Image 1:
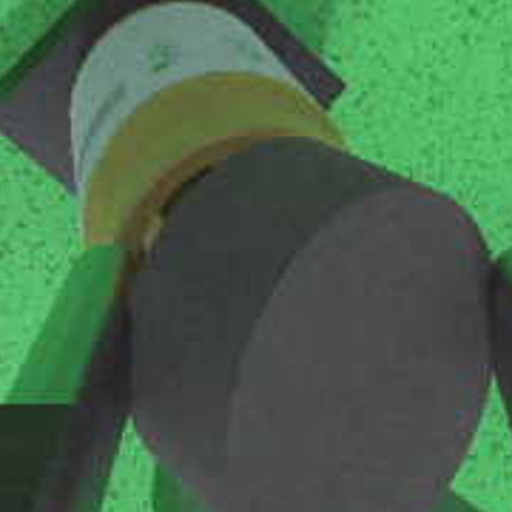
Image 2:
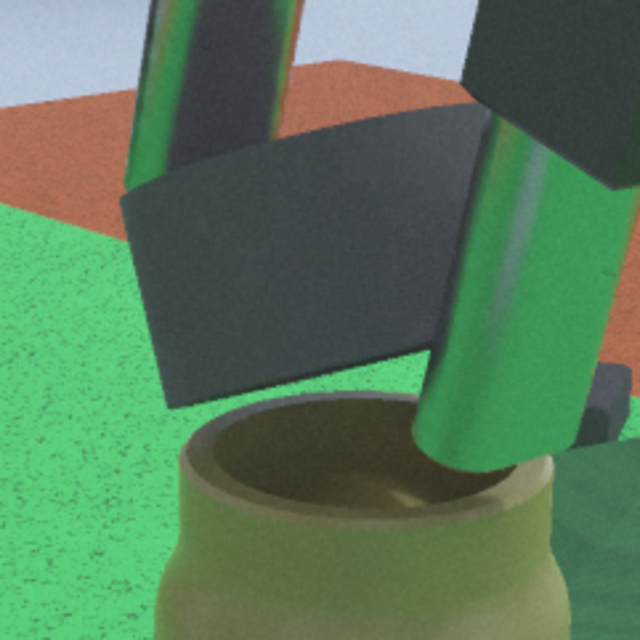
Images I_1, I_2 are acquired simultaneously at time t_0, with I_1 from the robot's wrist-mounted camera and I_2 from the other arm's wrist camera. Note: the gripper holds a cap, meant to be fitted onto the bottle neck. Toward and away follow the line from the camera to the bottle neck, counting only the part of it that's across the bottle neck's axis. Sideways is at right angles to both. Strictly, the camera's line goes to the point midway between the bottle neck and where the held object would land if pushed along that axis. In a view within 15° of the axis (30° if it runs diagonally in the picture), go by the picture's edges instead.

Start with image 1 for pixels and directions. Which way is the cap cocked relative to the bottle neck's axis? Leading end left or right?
Left

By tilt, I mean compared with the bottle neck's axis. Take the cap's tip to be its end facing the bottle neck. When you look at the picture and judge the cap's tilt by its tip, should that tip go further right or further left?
The tip should go further right.

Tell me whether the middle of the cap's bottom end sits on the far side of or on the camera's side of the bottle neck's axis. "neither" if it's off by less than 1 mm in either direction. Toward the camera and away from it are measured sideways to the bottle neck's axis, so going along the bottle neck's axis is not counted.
neither
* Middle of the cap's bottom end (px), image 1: (263, 301)
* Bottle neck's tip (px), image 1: (249, 267)
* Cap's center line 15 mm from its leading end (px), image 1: (336, 349)
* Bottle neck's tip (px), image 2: (366, 449)
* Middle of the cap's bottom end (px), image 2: (368, 362)
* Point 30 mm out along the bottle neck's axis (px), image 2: (372, 179)
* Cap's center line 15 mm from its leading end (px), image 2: (336, 226)
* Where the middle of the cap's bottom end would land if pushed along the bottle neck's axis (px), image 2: (366, 449)
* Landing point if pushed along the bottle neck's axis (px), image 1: (248, 267)

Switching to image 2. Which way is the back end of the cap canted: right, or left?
It's canted left.
